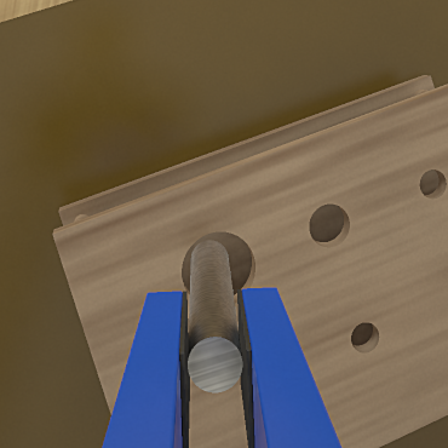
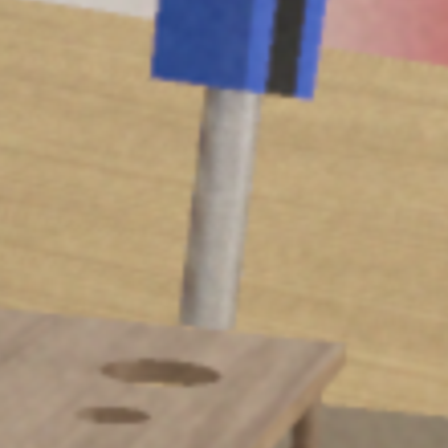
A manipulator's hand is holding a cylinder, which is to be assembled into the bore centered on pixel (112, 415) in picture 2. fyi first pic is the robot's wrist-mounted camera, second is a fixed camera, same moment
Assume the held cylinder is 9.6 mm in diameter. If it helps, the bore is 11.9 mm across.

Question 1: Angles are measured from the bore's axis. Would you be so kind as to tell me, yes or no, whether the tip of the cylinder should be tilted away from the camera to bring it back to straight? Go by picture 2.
Yes
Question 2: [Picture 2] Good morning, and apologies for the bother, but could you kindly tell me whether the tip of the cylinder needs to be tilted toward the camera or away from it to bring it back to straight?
Away
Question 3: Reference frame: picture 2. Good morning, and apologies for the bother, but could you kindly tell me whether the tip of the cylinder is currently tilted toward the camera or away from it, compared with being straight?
Toward
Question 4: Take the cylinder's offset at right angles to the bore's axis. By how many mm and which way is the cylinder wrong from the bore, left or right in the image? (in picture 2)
14.4 mm right
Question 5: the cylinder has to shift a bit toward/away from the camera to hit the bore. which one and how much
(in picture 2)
toward, 32.5 mm
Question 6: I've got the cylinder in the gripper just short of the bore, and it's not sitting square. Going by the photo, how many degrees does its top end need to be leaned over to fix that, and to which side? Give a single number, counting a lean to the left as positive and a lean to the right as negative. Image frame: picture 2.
4.0°
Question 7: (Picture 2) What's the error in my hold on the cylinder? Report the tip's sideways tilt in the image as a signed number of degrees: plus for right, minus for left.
-4.0°
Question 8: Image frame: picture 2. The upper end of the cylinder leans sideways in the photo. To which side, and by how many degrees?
Right, 4.0°
